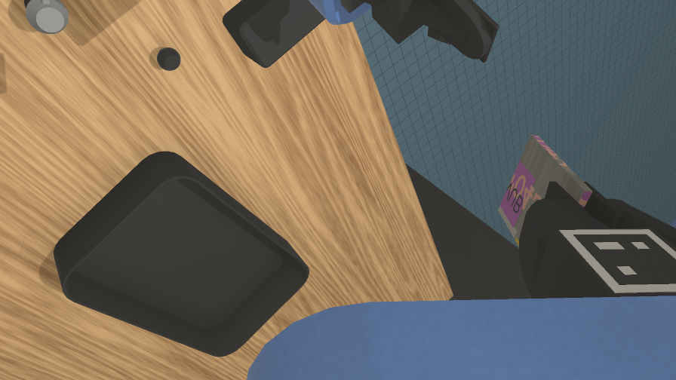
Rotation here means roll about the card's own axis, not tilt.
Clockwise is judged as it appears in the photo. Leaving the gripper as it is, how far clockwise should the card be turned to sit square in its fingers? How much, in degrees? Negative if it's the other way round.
-10.1
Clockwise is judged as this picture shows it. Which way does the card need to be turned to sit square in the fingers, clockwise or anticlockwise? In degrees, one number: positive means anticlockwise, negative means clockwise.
10.1
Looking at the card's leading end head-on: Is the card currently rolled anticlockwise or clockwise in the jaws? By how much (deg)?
Anticlockwise, 10.1 degrees
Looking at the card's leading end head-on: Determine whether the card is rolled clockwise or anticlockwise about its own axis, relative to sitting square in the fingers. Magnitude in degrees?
Anticlockwise, 10.1 degrees
